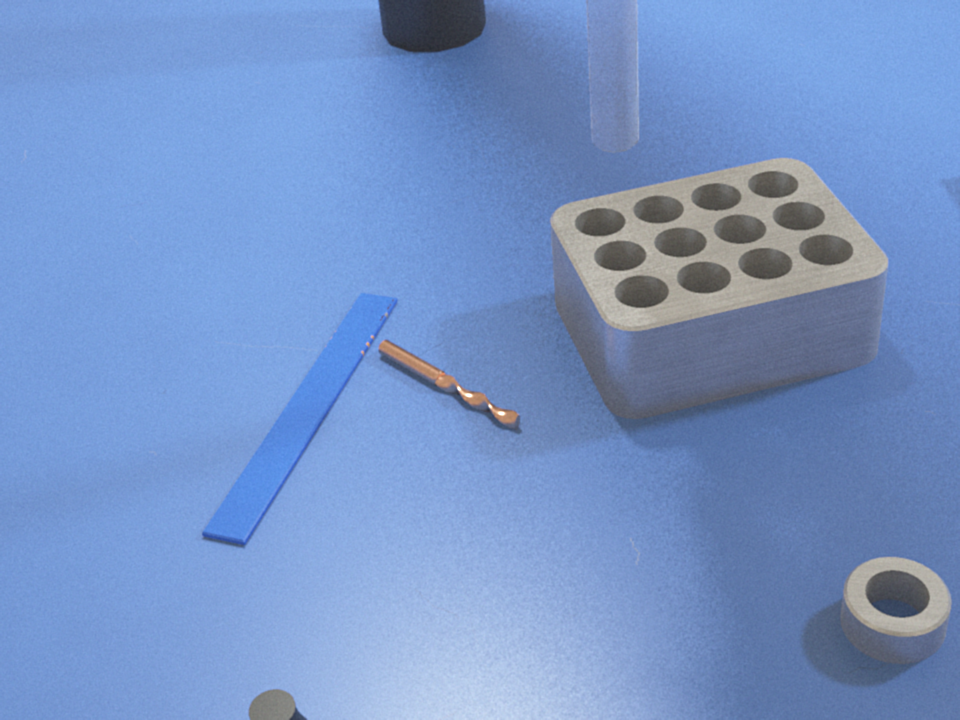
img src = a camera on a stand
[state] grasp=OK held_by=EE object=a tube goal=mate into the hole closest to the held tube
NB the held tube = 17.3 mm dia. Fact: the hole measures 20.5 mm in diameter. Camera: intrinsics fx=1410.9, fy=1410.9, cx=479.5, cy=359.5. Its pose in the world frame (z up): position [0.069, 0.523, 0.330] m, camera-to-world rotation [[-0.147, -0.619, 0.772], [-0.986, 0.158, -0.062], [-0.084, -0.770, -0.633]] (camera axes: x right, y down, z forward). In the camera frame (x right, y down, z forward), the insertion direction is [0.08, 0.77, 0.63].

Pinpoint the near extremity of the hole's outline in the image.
[620, 271]
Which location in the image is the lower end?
[615, 140]
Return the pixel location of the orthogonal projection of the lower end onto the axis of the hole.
[617, 141]
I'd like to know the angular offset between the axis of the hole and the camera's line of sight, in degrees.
55
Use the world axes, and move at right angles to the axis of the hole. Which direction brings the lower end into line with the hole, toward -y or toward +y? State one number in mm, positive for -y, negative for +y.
0.5
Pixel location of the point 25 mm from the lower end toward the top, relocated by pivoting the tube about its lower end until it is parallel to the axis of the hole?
[613, 79]
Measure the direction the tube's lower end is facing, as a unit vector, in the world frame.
[0.04, -0.01, -1.00]
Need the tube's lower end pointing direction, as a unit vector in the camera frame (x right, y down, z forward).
[0.09, 0.74, 0.67]
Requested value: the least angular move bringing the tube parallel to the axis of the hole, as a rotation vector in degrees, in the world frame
[1, 3, 0]
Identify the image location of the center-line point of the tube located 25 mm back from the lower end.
[613, 80]
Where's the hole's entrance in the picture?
[620, 255]
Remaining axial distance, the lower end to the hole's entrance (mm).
51.3 mm
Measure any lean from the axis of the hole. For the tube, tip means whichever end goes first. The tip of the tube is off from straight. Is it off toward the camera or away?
away
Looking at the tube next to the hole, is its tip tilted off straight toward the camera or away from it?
Its tip is tilted off away from the camera.
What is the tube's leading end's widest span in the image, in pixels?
42
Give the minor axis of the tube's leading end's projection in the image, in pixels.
23
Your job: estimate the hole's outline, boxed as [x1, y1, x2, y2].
[593, 240, 646, 271]
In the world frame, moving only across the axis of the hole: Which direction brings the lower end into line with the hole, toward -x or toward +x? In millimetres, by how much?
0.8 mm -x
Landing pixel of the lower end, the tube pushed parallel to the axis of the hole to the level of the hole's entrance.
[618, 254]
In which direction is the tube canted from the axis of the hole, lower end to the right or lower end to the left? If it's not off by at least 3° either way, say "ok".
ok
